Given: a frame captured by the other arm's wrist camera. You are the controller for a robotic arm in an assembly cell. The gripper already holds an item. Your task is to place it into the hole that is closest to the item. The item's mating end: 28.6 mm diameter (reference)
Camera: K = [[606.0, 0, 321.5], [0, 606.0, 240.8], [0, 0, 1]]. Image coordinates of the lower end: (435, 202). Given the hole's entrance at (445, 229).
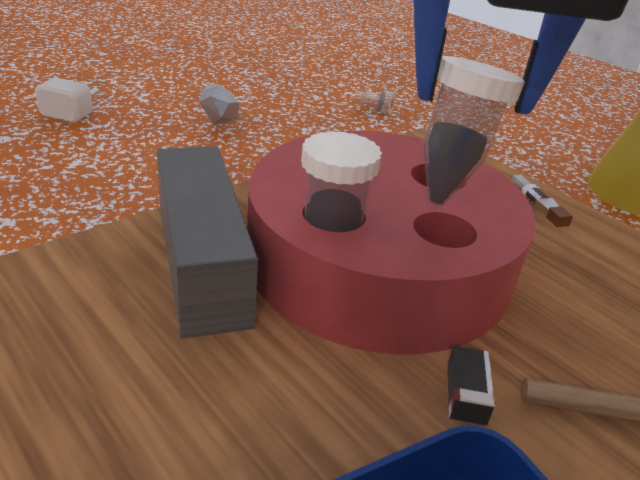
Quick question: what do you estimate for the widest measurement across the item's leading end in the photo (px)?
15 px
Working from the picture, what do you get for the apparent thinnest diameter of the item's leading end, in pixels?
5 px
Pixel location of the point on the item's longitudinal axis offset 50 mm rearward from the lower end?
(472, 98)
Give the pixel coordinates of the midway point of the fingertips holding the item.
(473, 105)
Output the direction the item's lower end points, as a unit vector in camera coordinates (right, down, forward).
[-0.23, 0.86, 0.45]
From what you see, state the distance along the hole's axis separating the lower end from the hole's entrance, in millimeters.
14.2 mm
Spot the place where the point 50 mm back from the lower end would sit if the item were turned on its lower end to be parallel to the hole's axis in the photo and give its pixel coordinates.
(459, 100)
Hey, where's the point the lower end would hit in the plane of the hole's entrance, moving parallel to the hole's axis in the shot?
(429, 228)
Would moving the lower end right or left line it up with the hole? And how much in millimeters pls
Right, 7.1 mm
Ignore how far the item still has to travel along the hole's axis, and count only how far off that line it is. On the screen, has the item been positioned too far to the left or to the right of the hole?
It has been positioned too far to the left.
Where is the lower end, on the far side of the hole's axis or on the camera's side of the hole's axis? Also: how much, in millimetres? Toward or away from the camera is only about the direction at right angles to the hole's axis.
Camera's side, 2.1 mm
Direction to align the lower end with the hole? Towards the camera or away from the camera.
Away
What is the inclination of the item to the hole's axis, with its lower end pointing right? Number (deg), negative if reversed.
-5.6
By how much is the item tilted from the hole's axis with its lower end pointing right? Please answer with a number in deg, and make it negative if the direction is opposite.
-5.6
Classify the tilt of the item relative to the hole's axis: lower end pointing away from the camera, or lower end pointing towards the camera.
Towards
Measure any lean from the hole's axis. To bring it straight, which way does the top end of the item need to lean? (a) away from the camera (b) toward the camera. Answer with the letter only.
b
